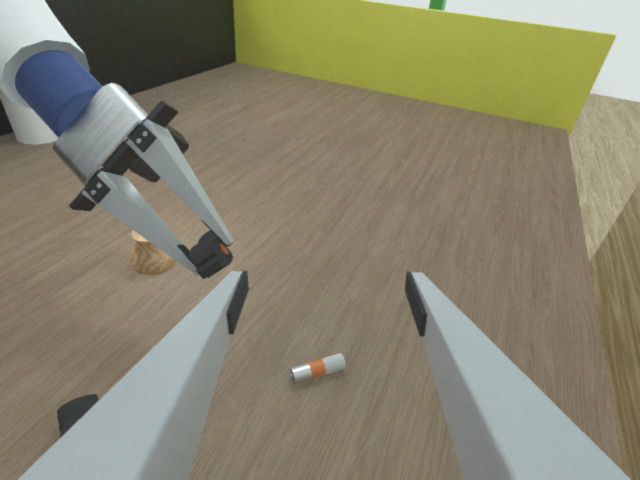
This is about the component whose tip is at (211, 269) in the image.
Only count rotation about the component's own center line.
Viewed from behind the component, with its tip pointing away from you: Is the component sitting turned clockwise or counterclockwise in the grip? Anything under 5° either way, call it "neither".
counterclockwise

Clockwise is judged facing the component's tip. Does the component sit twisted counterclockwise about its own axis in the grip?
no
